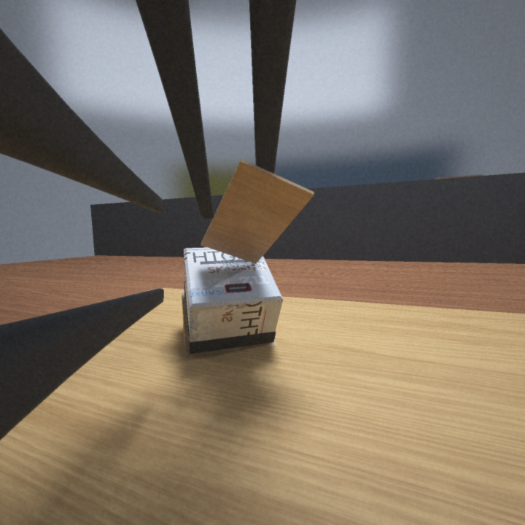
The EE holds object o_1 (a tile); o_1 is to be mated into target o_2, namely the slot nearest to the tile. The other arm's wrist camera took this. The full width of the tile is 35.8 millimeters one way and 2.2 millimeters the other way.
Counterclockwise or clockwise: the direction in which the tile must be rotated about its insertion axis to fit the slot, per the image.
counterclockwise

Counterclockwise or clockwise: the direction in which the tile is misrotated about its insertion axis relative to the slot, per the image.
clockwise

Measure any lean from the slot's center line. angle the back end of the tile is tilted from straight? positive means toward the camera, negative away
+22.1°

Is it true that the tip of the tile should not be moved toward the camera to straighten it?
No

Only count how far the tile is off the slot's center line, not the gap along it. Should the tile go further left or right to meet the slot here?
right

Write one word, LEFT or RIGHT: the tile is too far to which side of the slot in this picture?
LEFT

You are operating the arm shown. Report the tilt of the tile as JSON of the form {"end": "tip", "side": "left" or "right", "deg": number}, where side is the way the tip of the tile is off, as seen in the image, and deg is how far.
{"end": "tip", "side": "left", "deg": 16.4}

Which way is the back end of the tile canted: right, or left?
It's canted right.
